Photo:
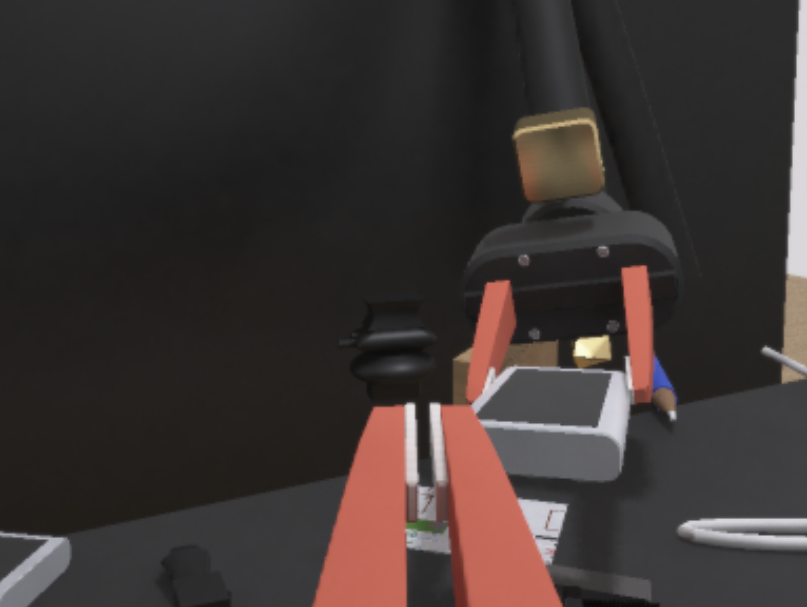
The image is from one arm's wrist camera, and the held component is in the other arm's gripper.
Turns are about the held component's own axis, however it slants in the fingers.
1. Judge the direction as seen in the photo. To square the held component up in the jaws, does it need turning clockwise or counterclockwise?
counterclockwise
